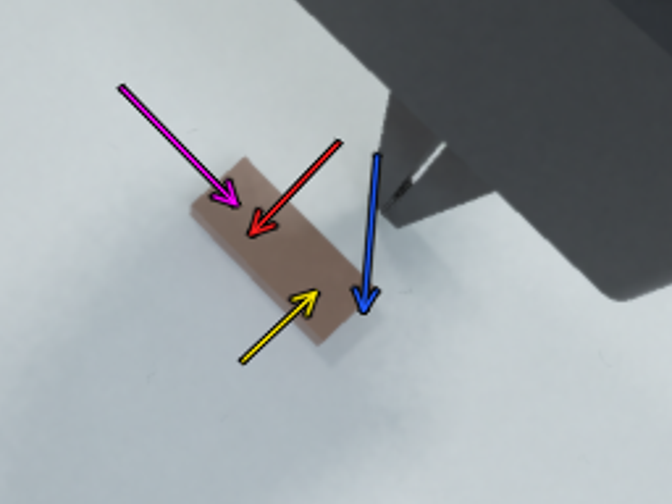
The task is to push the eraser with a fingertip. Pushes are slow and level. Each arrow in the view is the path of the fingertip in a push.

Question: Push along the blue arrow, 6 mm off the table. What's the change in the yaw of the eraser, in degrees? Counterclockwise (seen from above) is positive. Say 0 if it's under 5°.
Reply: -16
